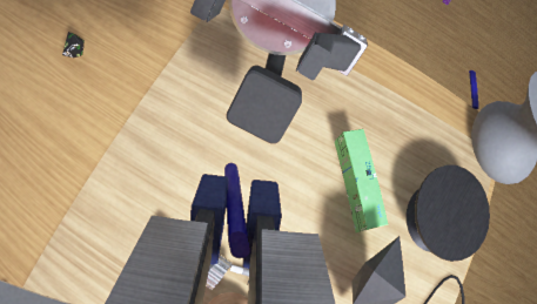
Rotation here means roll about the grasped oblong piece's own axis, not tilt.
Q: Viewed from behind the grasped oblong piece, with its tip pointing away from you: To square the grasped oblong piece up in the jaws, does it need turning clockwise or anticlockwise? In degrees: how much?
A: clockwise, 15°

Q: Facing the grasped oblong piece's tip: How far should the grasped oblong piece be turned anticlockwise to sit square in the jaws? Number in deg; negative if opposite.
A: 15

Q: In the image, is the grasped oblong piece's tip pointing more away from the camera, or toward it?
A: away
